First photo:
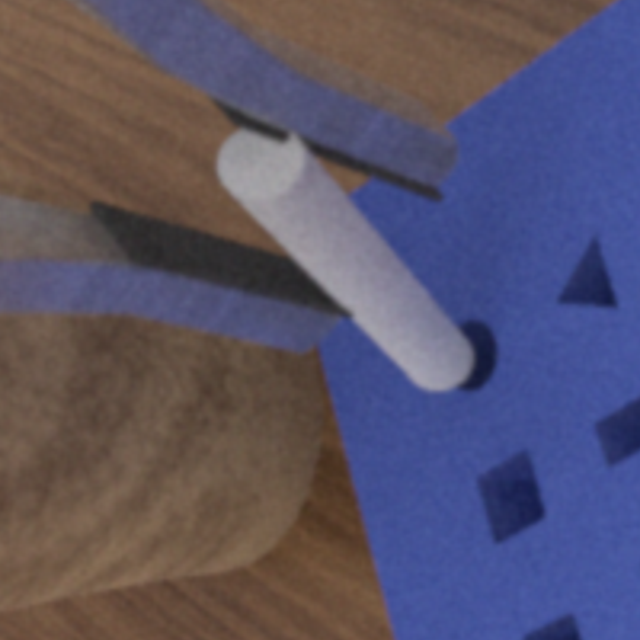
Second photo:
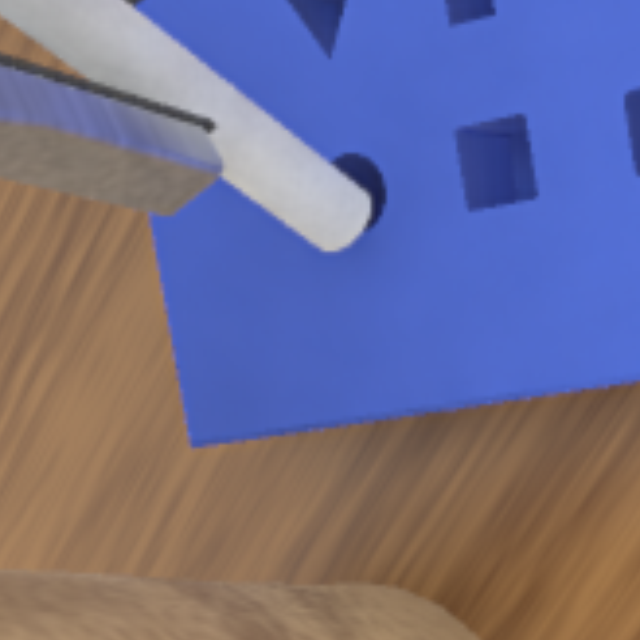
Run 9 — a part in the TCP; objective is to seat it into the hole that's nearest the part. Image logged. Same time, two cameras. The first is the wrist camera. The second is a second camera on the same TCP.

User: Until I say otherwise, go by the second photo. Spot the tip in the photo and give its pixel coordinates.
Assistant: (342, 219)
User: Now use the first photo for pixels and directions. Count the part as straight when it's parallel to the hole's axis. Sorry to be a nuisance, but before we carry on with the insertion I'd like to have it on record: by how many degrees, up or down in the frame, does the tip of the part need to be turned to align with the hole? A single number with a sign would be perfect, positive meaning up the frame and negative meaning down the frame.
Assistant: +19°
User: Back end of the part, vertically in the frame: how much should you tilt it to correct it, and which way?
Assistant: 19°, down
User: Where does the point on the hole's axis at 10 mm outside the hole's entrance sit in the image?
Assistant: (379, 337)
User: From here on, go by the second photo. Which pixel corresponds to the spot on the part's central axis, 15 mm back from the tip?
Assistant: (205, 115)
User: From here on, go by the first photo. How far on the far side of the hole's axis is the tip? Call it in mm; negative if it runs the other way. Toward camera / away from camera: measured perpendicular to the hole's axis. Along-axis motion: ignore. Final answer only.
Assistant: 2.0
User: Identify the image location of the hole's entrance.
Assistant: (471, 355)
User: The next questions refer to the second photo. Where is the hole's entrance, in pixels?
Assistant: (352, 193)
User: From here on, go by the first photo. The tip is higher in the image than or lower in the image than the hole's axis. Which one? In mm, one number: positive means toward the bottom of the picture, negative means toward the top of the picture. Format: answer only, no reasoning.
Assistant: 0.9
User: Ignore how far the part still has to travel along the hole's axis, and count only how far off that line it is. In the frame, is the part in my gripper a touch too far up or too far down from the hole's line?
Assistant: down
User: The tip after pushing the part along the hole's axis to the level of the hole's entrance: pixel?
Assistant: (454, 362)
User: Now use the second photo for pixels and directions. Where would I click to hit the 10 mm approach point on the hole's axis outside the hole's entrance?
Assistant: (270, 189)
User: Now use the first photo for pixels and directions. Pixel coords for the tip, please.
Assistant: (440, 360)
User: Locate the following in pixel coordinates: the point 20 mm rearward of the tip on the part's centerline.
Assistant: (349, 259)
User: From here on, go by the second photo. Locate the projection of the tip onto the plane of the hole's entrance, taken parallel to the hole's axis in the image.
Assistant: (354, 220)
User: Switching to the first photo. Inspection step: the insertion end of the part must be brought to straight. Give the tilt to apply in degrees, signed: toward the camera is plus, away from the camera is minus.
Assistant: 25°
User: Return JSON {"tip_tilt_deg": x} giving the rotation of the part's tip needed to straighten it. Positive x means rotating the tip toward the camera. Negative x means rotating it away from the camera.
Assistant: {"tip_tilt_deg": 25}
